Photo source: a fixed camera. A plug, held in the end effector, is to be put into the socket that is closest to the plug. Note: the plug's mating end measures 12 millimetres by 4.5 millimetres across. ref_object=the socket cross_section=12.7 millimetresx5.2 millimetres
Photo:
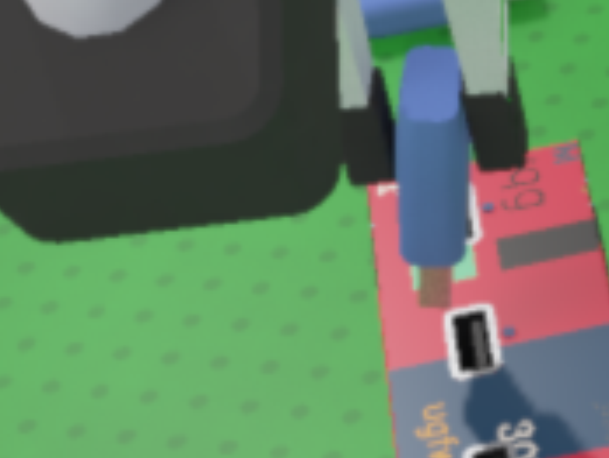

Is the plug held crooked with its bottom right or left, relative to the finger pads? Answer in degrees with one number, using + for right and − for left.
-10
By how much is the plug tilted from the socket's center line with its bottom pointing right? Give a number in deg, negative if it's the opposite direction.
-8
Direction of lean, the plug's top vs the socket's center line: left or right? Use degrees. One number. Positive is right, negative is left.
+8
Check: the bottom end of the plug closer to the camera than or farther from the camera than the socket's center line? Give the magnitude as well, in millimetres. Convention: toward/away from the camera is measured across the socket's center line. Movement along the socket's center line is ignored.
Farther, 1.9 mm
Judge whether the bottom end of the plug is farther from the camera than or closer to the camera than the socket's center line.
Farther
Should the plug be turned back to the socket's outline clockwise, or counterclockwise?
counterclockwise
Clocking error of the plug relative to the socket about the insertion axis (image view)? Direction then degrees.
CW 10 deg
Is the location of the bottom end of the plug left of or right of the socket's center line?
Left
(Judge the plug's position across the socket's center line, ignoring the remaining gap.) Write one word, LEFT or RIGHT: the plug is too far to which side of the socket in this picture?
LEFT
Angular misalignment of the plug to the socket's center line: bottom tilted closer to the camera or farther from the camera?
Farther
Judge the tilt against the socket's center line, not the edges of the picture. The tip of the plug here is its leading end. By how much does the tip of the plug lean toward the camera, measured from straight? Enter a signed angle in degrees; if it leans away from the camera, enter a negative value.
-11°
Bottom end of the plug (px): (437, 276)
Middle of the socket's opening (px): (472, 340)
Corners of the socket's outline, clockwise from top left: (450, 315), (485, 308), (494, 366), (459, 374)
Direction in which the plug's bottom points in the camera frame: [-0.03, 0.73, 0.68]
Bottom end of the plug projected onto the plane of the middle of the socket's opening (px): (452, 337)
